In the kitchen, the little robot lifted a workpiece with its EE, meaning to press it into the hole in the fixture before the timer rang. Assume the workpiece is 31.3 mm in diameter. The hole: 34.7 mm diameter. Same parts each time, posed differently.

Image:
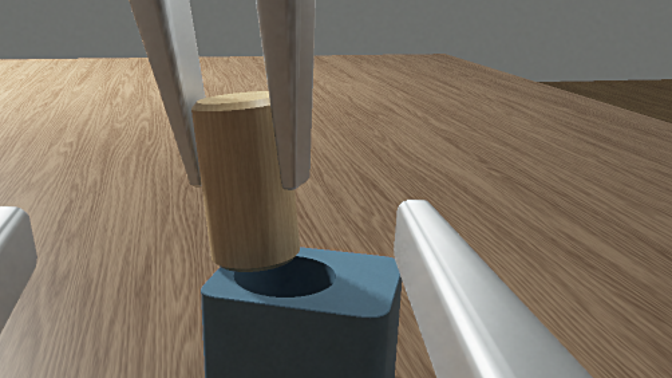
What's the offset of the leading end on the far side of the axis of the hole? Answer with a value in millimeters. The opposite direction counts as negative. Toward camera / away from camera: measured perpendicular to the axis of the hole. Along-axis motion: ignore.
+11
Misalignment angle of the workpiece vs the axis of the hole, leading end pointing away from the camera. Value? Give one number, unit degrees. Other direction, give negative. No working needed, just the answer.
-3
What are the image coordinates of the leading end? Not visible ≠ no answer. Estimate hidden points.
(256, 257)
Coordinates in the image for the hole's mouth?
(284, 275)
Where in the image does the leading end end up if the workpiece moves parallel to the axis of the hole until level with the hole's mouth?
(256, 262)

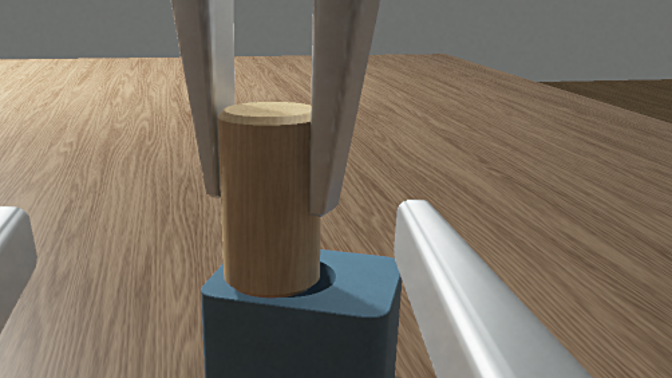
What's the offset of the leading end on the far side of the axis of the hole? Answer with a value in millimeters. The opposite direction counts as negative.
-8
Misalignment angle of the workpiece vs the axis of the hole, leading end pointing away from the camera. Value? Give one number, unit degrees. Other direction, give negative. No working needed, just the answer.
-1
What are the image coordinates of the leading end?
(272, 280)
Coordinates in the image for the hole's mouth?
(284, 275)
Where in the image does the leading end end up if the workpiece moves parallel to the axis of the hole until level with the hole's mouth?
(272, 284)

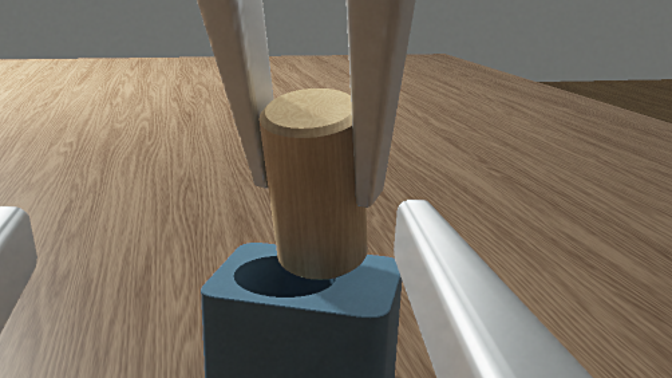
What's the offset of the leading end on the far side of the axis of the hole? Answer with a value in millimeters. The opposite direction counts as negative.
+9
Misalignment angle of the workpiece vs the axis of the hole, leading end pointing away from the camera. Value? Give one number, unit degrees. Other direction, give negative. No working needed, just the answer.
+15
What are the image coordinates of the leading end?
(322, 254)
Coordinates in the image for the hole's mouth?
(284, 275)
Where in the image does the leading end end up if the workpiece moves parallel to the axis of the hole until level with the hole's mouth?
(322, 265)

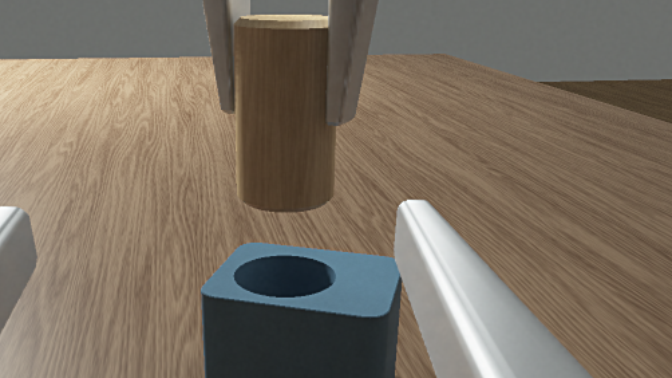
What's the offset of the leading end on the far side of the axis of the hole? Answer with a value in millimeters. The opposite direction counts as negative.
0
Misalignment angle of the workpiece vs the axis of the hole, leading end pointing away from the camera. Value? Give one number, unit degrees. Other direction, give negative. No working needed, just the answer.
0
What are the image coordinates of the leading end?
(285, 198)
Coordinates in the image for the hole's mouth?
(284, 275)
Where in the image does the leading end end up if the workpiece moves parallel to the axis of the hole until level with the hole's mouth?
(284, 275)

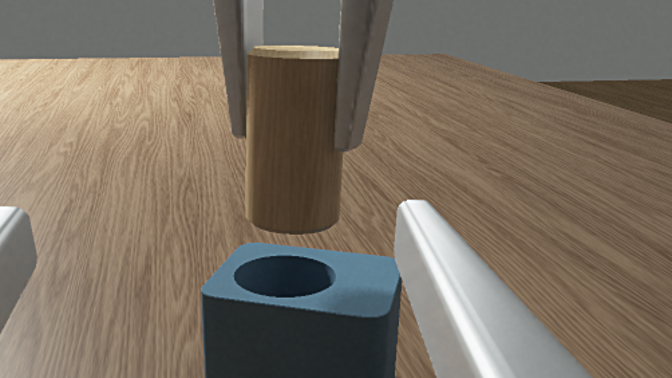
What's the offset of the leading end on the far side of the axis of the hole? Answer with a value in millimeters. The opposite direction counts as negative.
+4
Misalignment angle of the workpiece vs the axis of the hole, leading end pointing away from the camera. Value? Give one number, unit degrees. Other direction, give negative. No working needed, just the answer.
-3
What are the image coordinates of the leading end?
(292, 221)
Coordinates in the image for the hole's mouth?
(284, 275)
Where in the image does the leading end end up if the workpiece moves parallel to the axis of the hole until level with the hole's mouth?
(291, 270)

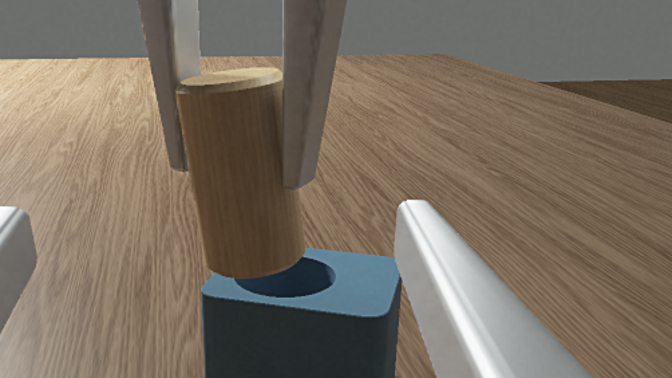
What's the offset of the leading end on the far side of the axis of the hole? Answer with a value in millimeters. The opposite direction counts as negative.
-18
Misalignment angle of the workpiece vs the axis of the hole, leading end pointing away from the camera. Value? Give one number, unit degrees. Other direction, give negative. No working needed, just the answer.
-1
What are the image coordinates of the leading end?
(256, 260)
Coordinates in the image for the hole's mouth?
(284, 275)
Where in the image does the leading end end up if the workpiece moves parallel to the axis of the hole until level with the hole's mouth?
(256, 298)

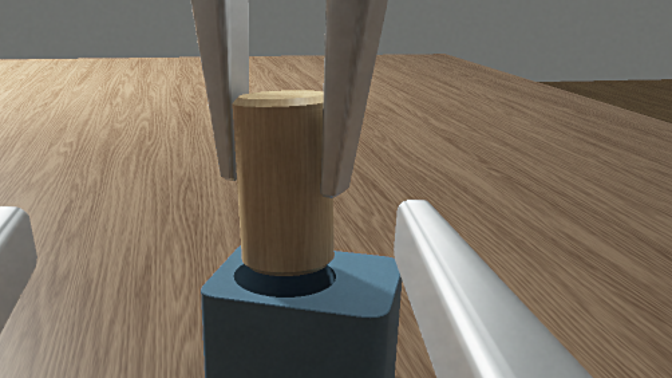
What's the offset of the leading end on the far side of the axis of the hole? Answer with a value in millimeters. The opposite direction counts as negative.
+2
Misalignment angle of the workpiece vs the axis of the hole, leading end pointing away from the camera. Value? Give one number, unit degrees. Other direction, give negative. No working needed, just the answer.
-4
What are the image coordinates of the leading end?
(288, 262)
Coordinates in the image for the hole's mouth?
(284, 275)
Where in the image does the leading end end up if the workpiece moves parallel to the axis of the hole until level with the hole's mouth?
(288, 272)

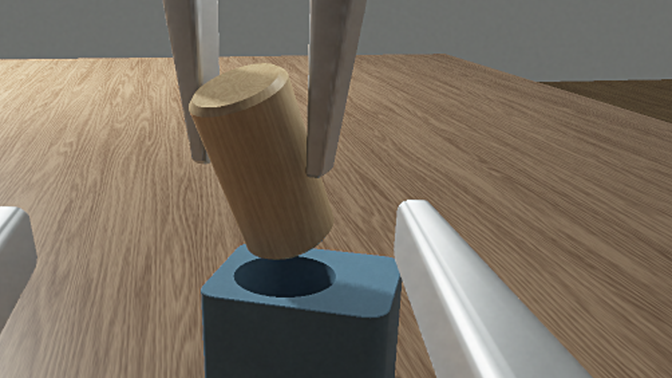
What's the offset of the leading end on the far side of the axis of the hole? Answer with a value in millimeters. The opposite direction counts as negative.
+6
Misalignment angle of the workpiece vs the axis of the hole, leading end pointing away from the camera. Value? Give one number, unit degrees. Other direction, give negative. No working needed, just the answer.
+13
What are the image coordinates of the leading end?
(291, 234)
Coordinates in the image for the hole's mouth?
(284, 275)
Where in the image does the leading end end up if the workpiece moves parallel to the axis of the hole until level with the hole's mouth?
(290, 268)
